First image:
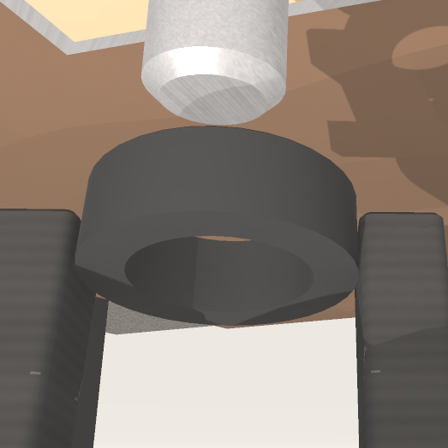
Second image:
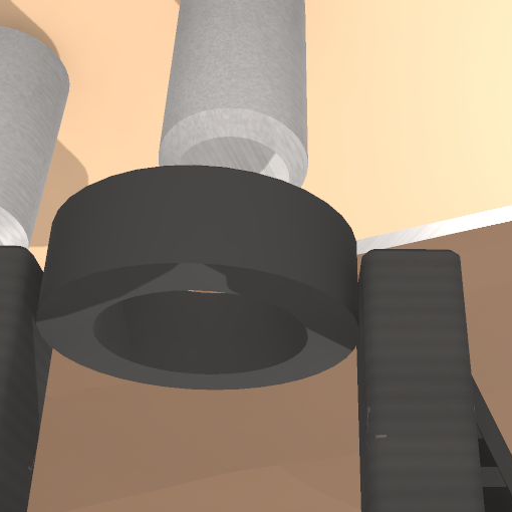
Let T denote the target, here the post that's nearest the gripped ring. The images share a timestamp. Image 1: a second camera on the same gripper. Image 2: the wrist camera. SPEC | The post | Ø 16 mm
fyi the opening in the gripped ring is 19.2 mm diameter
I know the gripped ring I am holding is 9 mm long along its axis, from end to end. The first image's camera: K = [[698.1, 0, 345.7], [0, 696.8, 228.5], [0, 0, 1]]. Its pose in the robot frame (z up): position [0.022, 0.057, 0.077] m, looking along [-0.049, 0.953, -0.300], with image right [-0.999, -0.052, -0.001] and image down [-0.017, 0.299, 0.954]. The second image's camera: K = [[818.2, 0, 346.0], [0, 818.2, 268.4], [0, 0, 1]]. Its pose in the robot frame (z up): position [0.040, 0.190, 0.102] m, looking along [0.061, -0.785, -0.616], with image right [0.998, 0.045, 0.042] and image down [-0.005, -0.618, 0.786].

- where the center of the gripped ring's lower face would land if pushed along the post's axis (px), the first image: (231, 109)

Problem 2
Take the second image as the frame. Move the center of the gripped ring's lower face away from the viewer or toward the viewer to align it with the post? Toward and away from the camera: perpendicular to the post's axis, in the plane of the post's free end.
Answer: away

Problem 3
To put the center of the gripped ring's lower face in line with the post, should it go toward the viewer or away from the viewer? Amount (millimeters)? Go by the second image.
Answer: 2 mm away

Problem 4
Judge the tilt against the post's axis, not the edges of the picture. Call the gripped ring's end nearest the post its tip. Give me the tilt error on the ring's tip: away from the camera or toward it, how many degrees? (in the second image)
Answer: Toward the camera, 10°

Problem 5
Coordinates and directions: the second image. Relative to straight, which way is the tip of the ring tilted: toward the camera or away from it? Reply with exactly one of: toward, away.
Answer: toward
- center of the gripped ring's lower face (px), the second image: (208, 249)
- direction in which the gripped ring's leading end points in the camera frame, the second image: [-0.02, -0.88, 0.47]
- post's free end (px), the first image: (213, 101)
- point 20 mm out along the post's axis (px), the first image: (202, 275)
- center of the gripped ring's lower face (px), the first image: (226, 201)
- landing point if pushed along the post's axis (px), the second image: (215, 166)
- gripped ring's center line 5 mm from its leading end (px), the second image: (205, 296)
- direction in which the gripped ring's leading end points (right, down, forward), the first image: [-0.02, -0.88, 0.47]
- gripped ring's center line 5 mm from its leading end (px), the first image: (223, 242)
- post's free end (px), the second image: (233, 178)
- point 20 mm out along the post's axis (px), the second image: (223, 336)
